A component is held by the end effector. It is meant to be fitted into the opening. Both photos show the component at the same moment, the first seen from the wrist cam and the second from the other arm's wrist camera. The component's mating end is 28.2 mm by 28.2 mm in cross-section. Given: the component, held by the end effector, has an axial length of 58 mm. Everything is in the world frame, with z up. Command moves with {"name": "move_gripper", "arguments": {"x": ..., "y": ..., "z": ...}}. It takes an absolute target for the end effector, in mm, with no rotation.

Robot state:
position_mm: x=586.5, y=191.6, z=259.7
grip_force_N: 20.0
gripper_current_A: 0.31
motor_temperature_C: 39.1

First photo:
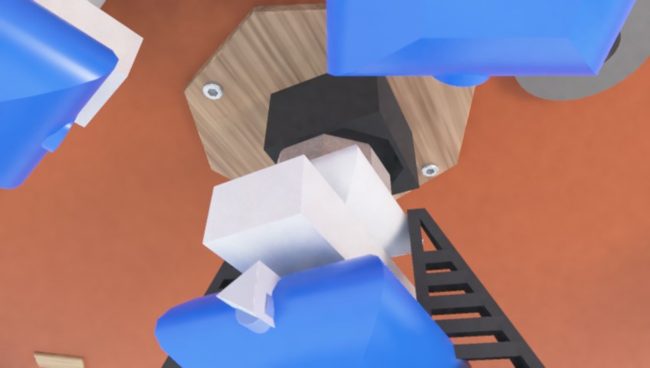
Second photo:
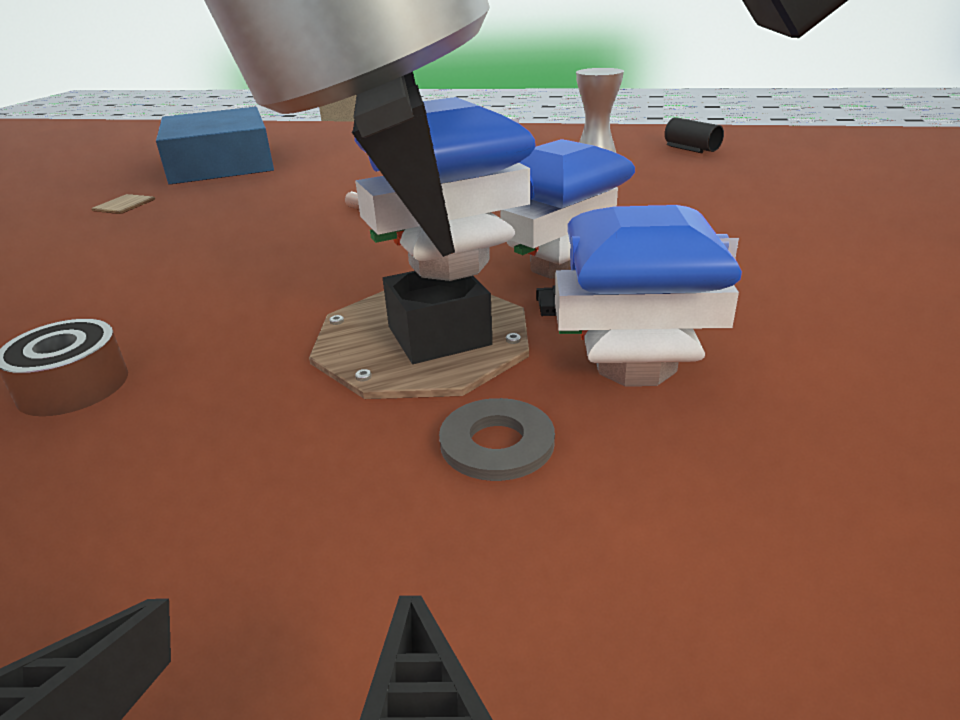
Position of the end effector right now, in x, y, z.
x=586.5, y=191.6, z=259.7
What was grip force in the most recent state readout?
20.0 N
